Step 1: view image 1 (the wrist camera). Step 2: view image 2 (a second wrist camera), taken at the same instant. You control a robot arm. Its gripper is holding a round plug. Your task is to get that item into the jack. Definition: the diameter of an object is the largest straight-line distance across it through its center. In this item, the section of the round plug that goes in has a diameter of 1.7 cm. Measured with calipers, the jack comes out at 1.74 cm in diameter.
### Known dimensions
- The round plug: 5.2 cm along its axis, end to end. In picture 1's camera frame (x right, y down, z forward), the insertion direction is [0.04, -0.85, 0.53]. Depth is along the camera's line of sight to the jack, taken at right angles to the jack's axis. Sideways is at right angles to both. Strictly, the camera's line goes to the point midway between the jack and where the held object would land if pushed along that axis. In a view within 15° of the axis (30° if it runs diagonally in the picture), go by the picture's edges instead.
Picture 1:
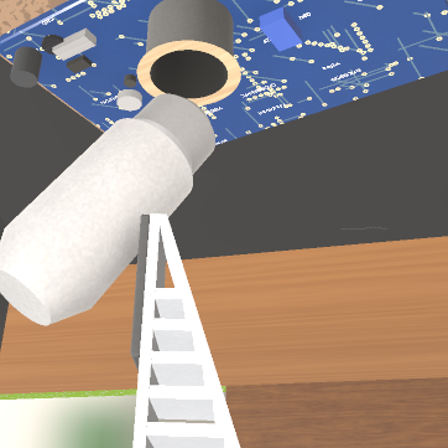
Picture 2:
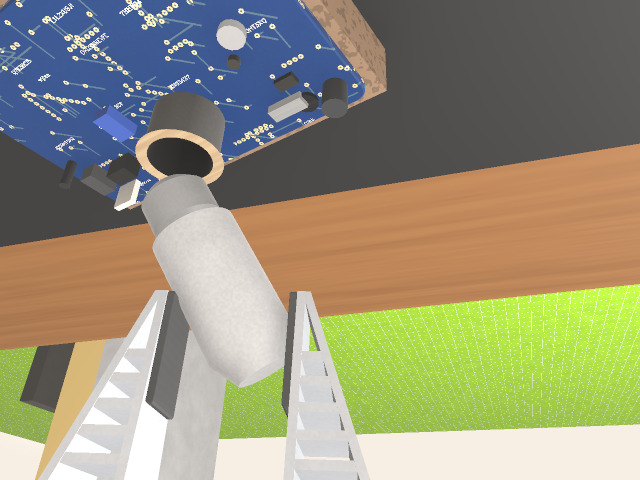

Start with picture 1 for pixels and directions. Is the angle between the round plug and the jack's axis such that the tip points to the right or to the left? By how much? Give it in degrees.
right, 32°
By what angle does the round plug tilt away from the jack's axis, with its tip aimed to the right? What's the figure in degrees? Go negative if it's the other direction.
32
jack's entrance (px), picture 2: (180, 159)
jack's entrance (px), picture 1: (188, 75)
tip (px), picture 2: (170, 189)
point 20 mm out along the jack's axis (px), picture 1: (186, 151)
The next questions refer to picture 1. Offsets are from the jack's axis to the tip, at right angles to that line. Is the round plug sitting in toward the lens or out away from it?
out
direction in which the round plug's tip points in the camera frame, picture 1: [0.56, -0.61, 0.56]
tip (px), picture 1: (188, 119)
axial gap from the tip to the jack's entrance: 10.9 mm
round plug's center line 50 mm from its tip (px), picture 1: (28, 288)
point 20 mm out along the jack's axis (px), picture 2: (165, 222)
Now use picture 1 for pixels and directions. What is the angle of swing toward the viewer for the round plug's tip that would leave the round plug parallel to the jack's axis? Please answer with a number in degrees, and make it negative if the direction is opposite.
10
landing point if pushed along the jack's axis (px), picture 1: (189, 79)
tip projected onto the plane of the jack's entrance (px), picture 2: (178, 156)
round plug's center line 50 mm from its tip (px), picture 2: (261, 363)
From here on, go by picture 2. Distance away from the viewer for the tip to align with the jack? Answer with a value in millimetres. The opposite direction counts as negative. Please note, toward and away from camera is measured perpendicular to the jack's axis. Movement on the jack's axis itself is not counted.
1.3
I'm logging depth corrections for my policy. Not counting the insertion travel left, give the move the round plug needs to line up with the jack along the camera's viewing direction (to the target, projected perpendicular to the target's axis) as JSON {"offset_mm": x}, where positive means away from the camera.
{"offset_mm": 1.3}
